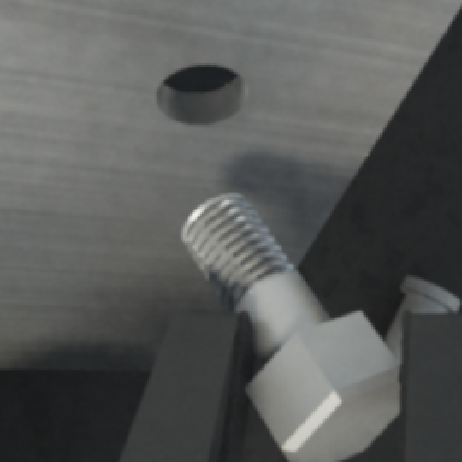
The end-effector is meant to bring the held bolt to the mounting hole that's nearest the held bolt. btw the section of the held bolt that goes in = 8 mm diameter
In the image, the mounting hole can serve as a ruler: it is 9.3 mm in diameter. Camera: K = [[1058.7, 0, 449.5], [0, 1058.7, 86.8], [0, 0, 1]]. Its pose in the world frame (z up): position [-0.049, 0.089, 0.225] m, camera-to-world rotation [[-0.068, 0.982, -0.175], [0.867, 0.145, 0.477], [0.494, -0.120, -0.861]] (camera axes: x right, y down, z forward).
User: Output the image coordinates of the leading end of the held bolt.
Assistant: (215, 220)
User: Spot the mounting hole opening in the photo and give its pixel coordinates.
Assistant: (202, 95)
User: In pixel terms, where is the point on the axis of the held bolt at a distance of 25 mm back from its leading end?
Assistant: (339, 406)
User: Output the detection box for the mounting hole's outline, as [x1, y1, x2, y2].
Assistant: [156, 64, 247, 125]
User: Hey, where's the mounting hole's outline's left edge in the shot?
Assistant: (156, 100)
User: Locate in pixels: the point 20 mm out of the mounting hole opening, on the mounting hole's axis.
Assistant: (220, 256)
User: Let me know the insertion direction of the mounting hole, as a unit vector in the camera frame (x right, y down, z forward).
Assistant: [-0.23, -0.73, 0.64]
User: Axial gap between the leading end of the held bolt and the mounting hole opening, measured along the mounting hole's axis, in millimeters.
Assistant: 9.0 mm
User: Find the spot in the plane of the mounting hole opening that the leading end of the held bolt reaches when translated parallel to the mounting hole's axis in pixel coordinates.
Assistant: (208, 153)
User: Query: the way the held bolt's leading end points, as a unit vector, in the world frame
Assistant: [-0.66, -0.33, -0.67]
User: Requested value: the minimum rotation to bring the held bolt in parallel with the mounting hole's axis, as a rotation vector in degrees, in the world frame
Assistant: [11, 10, -16]
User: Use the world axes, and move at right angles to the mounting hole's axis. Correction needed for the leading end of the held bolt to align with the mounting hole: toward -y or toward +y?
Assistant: -y
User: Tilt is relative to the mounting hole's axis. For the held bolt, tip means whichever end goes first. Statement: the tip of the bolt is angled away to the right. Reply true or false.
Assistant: false
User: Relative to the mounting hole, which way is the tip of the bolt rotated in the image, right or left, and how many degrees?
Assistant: Left, 21 degrees
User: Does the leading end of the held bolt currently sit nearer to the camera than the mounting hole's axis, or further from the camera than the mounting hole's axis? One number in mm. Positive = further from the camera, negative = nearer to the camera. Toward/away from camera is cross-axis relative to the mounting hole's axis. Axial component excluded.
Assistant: 9.5
